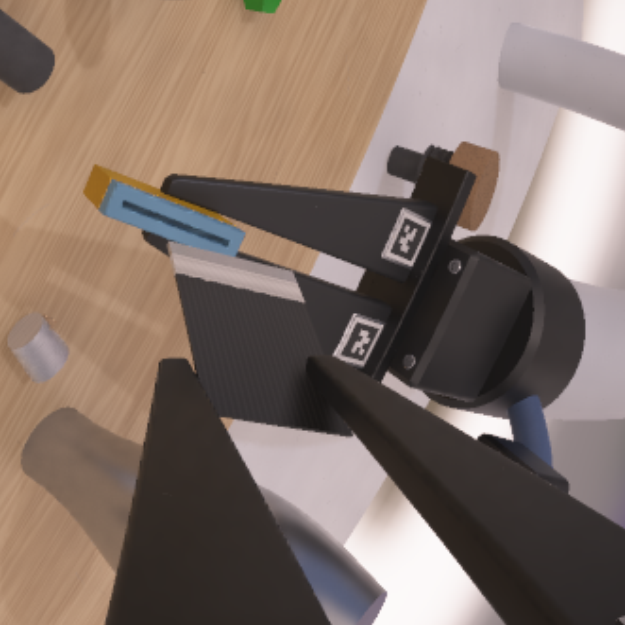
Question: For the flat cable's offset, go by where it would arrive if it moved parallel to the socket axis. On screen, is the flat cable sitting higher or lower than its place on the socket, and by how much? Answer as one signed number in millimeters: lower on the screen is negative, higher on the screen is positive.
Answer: +1 mm

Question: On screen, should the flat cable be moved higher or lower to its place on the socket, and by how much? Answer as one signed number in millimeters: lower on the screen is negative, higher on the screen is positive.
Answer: -1 mm

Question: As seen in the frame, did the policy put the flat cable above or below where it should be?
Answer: Above

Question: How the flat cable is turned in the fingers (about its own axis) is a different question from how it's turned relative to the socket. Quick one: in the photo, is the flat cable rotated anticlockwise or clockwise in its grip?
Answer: It's rotated clockwise in its grip.

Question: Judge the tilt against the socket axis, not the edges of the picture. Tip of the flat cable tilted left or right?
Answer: Right

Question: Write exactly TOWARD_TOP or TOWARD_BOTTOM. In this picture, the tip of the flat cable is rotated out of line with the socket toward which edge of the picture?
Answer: TOWARD_TOP

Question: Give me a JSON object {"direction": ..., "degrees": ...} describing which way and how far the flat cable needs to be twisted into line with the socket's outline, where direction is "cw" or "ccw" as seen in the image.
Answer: {"direction": "cw", "degrees": 7.1}

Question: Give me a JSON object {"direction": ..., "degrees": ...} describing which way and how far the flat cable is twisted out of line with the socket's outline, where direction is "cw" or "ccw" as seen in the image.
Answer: {"direction": "ccw", "degrees": 7.1}

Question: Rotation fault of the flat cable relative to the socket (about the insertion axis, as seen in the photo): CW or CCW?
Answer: CCW

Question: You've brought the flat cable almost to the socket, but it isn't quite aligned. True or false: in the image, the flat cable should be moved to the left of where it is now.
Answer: True

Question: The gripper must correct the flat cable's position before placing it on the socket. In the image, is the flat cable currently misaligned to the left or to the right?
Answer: To the right

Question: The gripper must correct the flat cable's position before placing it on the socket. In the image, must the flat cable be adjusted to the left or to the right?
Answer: To the left
